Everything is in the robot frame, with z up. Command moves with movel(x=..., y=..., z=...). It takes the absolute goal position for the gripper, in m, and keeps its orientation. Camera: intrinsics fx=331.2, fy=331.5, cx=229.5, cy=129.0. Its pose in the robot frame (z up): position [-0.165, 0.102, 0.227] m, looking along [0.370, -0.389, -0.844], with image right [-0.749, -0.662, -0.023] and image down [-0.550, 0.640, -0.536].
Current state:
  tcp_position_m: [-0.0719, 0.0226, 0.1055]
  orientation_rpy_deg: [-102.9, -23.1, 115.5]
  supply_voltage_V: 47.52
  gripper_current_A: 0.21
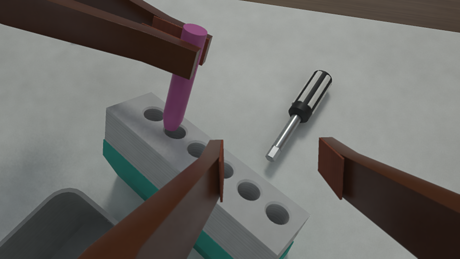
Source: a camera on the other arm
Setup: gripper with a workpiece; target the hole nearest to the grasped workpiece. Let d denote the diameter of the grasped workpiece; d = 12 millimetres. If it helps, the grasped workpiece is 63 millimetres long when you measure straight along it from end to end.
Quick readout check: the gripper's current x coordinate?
-0.0719 m
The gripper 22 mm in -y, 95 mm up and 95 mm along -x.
movel(x=-0.1669, y=0.0006, z=0.2005)
